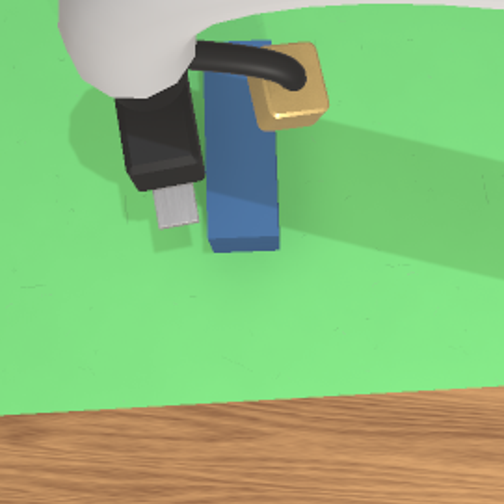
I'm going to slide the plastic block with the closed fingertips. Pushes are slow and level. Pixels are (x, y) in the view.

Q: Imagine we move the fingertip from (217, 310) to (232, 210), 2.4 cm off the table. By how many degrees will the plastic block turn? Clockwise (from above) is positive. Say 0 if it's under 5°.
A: 0
